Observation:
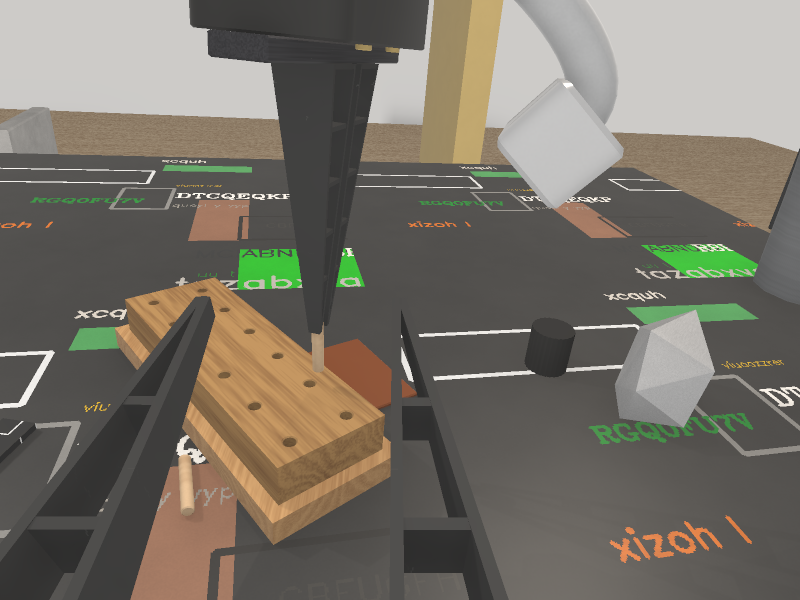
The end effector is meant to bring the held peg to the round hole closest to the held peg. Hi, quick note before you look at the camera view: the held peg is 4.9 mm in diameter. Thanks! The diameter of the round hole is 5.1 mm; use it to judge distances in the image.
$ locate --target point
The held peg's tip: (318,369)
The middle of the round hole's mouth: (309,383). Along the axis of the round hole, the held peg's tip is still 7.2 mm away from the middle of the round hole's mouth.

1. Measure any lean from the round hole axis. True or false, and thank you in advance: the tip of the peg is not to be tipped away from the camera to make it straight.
True
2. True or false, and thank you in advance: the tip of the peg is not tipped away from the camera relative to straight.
False
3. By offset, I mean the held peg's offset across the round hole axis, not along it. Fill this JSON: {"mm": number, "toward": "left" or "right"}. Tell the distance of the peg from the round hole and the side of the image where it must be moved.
{"mm": 4, "toward": "left"}
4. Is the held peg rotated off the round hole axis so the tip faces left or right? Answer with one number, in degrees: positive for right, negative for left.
2
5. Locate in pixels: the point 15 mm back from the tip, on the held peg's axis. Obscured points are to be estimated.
(317,340)
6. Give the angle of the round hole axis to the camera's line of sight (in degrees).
54 degrees
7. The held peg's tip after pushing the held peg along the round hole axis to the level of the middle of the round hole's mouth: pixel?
(318,383)
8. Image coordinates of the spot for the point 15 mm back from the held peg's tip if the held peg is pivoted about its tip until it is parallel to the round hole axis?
(318,339)
